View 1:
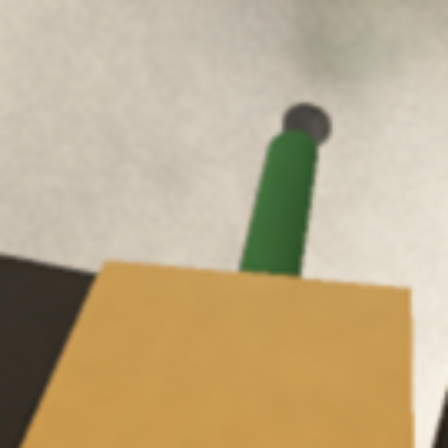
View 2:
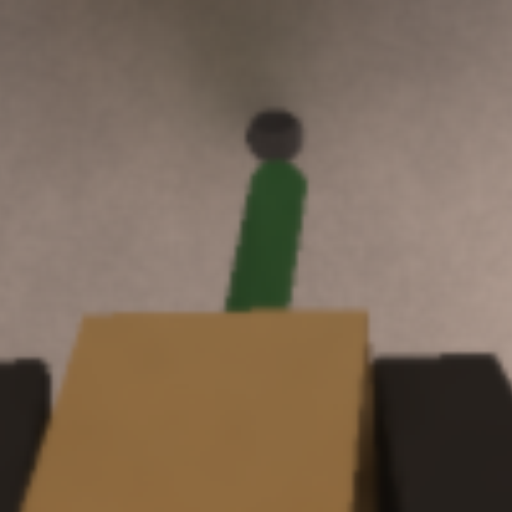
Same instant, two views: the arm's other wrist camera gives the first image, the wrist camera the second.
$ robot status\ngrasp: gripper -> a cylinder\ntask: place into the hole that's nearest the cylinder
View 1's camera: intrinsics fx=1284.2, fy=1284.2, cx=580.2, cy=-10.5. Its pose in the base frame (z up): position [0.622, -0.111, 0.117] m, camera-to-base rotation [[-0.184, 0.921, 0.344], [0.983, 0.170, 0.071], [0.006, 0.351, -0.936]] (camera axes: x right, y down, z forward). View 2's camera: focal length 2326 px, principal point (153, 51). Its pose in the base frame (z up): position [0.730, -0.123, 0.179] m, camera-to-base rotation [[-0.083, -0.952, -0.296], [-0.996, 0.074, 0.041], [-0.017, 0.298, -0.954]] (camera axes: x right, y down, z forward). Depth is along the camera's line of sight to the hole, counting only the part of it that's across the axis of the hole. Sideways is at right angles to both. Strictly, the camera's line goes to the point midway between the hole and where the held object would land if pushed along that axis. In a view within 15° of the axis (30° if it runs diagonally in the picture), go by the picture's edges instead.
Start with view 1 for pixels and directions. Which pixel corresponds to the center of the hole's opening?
(306, 126)
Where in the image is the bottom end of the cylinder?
(292, 154)
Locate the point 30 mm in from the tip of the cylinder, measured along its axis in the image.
(250, 374)
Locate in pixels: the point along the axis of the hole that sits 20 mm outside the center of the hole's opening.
(251, 255)
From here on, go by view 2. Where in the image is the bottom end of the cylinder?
(278, 186)
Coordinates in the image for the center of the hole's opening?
(275, 137)
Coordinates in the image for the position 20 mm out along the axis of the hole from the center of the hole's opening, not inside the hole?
(285, 240)
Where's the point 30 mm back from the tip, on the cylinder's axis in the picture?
(239, 409)
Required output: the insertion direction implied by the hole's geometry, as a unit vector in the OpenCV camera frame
[0.02, -0.30, 0.95]
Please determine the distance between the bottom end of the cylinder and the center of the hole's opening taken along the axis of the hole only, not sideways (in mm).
7.1 mm
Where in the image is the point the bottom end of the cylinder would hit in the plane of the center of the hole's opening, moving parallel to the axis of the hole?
(275, 151)
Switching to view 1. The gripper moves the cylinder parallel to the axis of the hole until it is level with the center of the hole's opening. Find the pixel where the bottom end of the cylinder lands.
(309, 114)
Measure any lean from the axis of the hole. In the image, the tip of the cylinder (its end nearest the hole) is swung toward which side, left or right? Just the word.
left
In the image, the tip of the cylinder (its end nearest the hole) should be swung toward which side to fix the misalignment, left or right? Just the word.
right
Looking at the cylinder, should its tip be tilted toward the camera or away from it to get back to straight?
toward
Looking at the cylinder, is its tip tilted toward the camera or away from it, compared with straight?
away
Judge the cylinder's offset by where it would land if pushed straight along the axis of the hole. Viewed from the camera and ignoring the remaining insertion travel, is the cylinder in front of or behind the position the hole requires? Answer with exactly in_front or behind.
in_front
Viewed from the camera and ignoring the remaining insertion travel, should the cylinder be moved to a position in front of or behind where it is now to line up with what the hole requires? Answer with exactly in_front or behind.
behind
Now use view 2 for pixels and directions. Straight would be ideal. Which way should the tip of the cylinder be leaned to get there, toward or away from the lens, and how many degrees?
Away from the lens, 4°
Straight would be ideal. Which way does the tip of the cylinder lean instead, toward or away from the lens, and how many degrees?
Toward the lens, 4°
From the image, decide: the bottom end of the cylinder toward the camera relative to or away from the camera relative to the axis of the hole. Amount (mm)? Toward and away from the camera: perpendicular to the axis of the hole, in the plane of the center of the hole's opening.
Away, 1.1 mm
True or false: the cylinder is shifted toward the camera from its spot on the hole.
False
